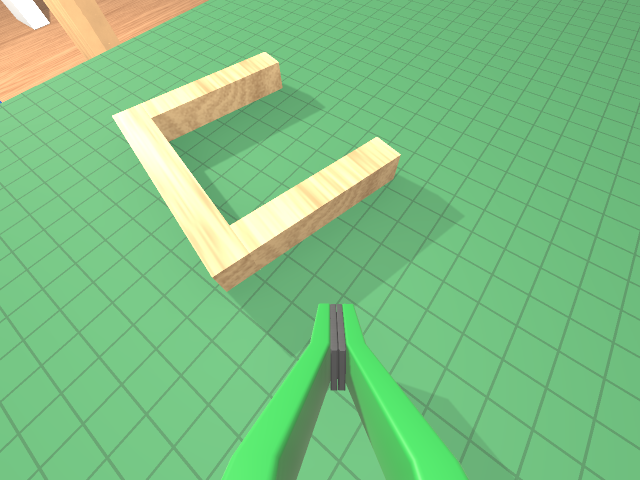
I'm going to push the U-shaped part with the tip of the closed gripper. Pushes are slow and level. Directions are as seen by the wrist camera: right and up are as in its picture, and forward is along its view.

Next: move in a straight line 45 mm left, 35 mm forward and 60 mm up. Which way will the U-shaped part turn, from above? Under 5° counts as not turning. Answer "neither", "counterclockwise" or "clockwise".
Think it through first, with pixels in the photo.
The push goes from (335, 320) to (253, 197).
In the photo, it goes mostly up.
The center of mass is at (228, 157). Projected to the push's height, it's at (225, 150).
The push's line passes through the center of mass.
Pushing up, through the center of mass, slides it with almost no turn.
Answer: neither
